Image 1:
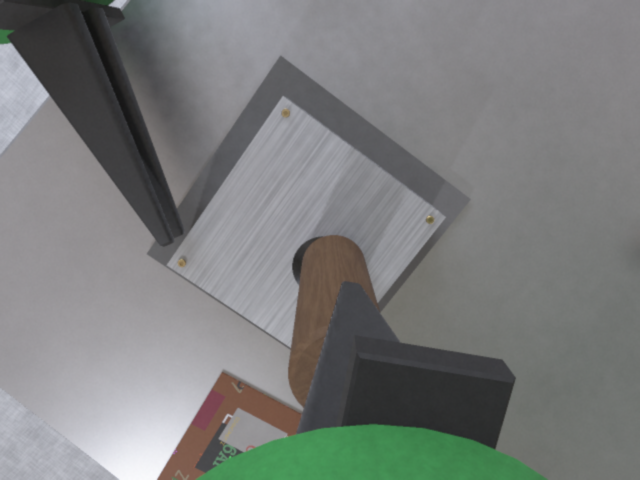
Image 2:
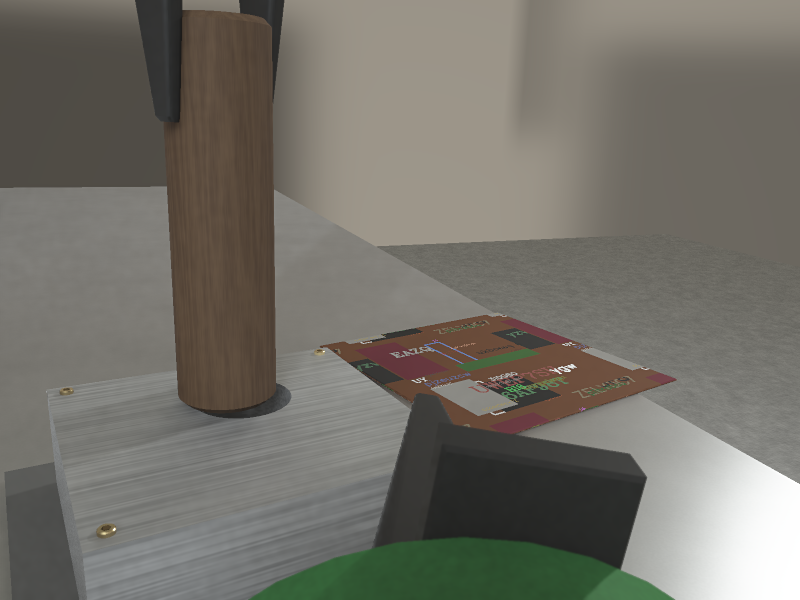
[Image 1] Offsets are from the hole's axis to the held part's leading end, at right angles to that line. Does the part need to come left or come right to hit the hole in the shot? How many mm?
Left, 5.0 mm
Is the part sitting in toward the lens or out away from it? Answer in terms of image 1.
in
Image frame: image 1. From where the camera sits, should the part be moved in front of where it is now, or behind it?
behind
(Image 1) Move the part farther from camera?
Yes
